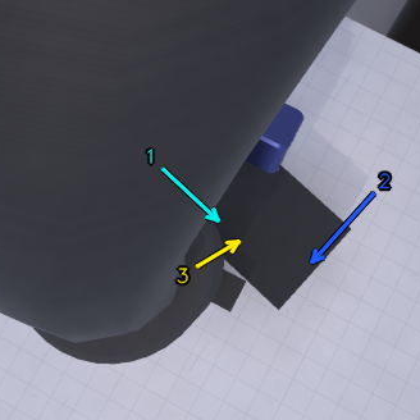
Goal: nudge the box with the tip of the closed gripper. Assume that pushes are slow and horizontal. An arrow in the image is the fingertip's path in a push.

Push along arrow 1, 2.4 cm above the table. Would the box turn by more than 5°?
Yes
